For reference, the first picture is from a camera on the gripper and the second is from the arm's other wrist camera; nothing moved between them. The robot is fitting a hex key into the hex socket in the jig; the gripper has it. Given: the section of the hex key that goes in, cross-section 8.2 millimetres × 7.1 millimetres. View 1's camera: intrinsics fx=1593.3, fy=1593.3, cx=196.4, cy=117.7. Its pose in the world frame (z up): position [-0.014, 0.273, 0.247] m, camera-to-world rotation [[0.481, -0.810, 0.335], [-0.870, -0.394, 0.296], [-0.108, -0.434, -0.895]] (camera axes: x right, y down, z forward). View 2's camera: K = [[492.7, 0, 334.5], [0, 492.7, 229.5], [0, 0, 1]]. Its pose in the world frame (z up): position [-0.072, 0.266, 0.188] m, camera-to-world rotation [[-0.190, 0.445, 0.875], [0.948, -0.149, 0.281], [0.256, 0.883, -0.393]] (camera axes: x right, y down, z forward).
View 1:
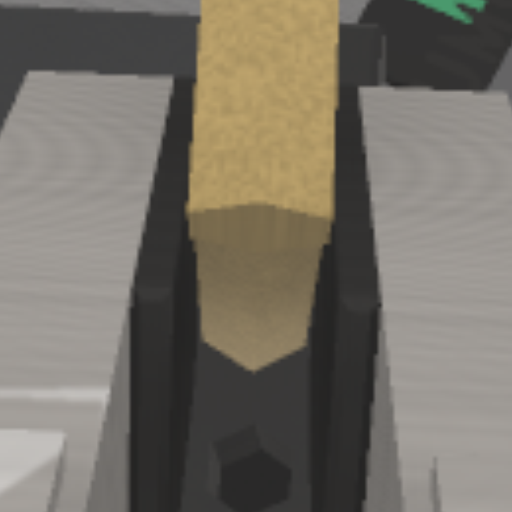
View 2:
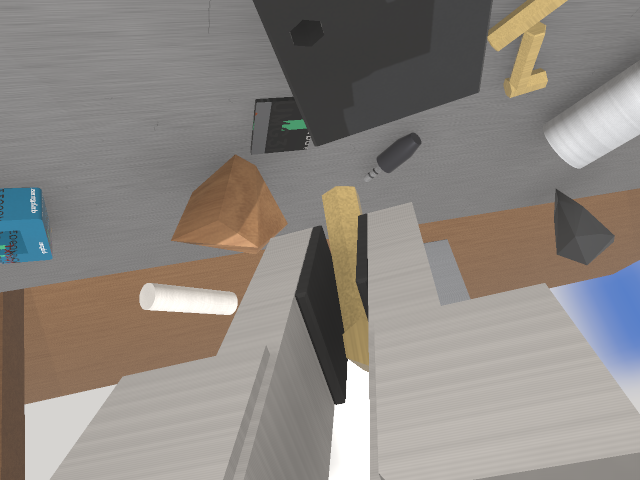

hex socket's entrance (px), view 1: [249, 470]
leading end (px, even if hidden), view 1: [254, 315]
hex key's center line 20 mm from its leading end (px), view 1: [259, 226]
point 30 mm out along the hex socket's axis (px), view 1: [219, 379]
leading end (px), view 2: [340, 193]
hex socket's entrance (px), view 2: [307, 33]
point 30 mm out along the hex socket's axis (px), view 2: [339, 133]
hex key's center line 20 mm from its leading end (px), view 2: [356, 282]
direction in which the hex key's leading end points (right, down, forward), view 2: [-0.15, -0.89, 0.44]
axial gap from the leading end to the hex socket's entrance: 44 mm
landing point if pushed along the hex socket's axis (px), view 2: [293, 41]
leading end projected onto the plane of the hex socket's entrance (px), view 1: [289, 464]

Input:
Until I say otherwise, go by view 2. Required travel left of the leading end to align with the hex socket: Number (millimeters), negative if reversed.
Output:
-4

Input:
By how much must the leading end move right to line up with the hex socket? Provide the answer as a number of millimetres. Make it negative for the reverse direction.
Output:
4

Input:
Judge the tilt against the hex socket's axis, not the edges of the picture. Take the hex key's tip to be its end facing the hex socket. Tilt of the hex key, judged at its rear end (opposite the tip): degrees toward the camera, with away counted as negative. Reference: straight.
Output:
3°

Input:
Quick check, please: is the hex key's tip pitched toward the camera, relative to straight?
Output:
No

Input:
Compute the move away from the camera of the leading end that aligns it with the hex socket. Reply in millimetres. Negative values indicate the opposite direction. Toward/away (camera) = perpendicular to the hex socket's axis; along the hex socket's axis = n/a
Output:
-1

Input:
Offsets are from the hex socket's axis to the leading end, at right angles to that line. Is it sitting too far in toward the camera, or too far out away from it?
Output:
Too far out away from it

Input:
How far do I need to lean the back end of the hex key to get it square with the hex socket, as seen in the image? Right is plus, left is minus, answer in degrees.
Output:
5°

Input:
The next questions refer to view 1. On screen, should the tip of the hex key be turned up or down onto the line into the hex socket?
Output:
down

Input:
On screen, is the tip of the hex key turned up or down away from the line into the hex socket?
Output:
up
